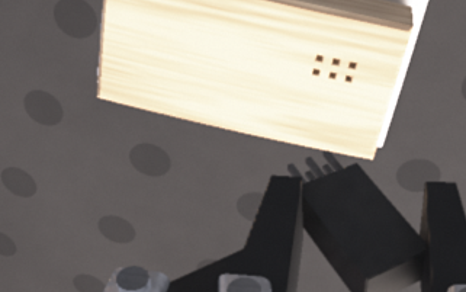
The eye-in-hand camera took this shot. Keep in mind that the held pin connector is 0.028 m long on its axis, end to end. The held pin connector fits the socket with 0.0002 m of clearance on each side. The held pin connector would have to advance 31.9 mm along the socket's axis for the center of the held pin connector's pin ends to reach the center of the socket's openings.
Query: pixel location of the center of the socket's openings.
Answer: (333, 68)
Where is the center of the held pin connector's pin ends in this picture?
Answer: (307, 166)
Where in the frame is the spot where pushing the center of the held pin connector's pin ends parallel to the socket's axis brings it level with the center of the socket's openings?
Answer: (320, 67)
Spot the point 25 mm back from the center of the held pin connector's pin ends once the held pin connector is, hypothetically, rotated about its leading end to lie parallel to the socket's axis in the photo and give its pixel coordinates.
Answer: (293, 272)
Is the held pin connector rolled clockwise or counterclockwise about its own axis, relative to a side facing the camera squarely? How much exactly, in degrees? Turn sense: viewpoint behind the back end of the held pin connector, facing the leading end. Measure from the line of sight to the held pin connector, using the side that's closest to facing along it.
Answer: clockwise, 26 degrees
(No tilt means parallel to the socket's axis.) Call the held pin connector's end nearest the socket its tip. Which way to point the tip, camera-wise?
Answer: Away from the camera.
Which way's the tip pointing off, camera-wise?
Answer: Toward the camera.
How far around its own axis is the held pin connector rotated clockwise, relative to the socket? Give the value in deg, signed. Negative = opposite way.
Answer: -12
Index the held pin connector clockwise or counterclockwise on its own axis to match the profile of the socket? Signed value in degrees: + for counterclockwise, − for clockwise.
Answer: -12
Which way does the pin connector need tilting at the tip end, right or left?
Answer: Right
